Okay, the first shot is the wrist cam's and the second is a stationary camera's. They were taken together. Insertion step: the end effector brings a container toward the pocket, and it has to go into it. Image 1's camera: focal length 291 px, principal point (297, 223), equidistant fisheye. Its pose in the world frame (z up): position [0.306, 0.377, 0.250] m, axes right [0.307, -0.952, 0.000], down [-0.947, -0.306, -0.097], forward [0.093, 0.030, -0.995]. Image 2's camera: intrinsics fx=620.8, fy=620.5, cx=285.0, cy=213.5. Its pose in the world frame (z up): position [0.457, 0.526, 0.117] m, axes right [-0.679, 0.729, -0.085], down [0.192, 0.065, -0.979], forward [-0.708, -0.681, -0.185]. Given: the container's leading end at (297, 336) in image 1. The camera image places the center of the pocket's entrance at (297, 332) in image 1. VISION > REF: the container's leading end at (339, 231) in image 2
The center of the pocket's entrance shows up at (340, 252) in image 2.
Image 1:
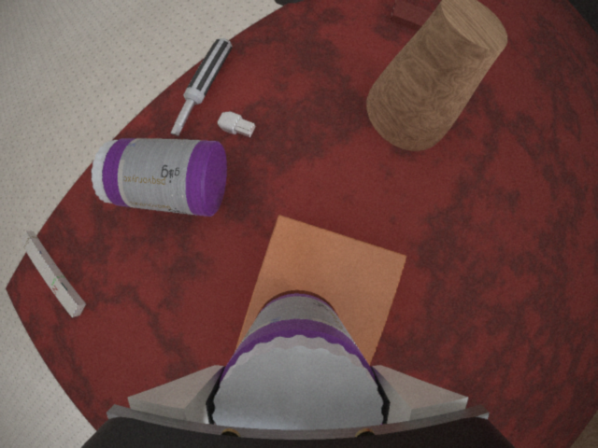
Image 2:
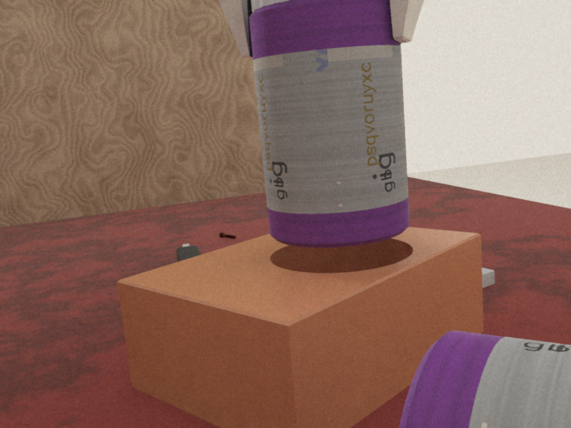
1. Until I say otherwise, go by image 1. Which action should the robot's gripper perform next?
It's lined up and straight, so push it straight in.
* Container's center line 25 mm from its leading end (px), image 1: (297, 348)
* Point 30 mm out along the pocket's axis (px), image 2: (335, 184)
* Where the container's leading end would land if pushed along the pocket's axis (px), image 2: (340, 252)
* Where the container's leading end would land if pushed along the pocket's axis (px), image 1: (297, 332)
